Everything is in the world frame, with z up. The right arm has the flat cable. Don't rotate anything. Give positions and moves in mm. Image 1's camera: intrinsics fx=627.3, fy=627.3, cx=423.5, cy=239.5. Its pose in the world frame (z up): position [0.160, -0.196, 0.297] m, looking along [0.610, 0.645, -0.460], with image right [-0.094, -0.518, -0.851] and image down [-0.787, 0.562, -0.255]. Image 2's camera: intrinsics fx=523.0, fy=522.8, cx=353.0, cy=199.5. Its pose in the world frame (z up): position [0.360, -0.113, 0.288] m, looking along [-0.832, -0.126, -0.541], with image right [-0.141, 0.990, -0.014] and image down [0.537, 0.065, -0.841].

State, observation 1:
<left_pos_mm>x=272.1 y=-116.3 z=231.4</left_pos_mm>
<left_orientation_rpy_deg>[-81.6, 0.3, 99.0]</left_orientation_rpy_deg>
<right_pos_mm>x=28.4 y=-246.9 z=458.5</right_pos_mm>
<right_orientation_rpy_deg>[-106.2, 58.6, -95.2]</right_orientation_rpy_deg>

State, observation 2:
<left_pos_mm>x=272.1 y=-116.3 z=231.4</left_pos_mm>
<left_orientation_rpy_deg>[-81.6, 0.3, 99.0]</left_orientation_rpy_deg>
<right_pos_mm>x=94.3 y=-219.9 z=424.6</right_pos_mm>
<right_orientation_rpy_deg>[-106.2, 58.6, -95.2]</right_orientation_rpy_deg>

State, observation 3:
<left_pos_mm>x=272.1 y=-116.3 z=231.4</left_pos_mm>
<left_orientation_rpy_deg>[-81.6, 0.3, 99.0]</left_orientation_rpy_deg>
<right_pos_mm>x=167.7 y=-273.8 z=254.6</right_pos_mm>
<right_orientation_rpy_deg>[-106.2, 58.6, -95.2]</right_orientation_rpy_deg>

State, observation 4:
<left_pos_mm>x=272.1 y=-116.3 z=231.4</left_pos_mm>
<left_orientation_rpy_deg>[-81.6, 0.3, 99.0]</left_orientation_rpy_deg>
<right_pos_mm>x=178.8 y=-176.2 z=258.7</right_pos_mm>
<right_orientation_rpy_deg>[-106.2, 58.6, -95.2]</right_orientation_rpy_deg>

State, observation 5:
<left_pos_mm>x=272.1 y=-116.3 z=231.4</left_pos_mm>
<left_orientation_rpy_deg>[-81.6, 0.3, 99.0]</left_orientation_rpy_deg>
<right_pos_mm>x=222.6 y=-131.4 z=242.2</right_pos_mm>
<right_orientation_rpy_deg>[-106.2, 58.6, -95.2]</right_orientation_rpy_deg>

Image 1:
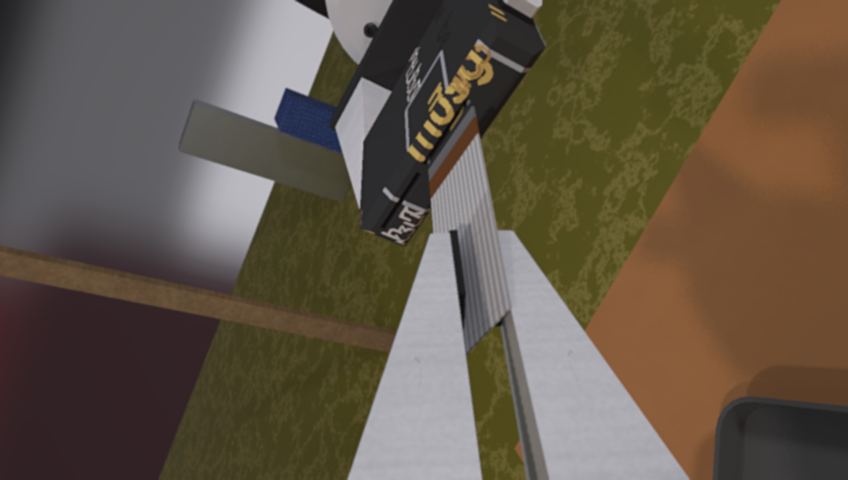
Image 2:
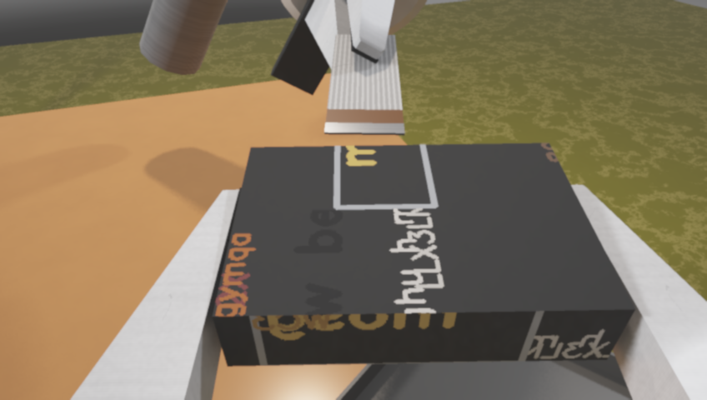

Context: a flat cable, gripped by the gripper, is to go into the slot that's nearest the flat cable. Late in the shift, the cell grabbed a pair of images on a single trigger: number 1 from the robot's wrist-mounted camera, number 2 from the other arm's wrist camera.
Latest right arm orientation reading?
[-106.2, 58.6, -95.2]
